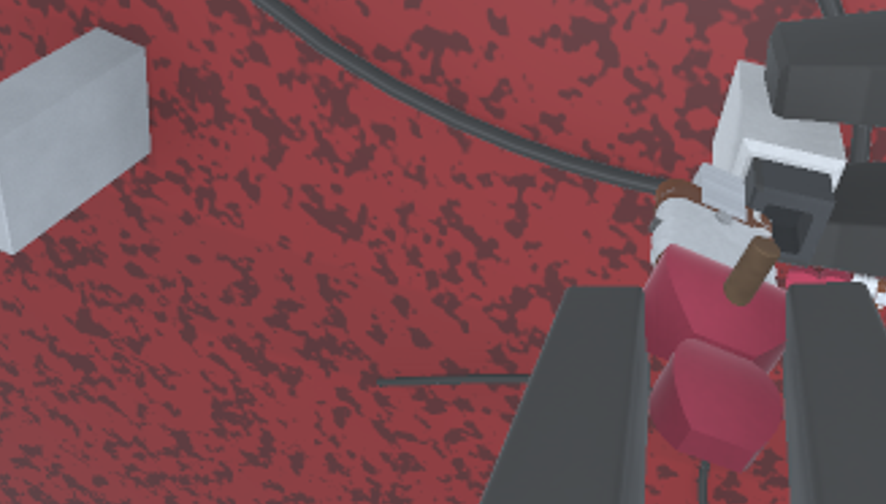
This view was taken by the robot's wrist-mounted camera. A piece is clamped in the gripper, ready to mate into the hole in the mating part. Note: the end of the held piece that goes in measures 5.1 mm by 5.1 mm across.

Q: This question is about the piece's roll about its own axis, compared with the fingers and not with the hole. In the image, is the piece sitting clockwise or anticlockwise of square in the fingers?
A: clockwise

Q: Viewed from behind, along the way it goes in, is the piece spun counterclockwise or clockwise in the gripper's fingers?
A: clockwise

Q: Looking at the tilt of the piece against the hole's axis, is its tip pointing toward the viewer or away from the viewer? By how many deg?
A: 3.0 degrees away

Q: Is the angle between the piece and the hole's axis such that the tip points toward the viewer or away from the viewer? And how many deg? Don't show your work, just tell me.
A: 3.0 degrees away

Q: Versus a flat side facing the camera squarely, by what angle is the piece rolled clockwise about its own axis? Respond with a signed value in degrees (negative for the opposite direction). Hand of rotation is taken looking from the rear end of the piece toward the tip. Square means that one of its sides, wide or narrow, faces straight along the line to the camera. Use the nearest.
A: 27.5

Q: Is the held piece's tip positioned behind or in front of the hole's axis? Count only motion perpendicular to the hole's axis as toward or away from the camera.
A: In front

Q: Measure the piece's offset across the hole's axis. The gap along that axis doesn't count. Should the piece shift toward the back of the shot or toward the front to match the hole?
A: Toward the back

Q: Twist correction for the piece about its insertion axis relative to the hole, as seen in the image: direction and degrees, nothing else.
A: counterclockwise 11.6°
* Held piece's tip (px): [713, 188]
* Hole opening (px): [782, 229]
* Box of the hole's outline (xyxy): [750, 203, 815, 255]
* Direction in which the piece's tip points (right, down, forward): [0.04, -0.65, 0.76]

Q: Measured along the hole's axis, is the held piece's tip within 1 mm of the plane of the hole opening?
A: Yes
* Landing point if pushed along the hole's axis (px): [713, 186]
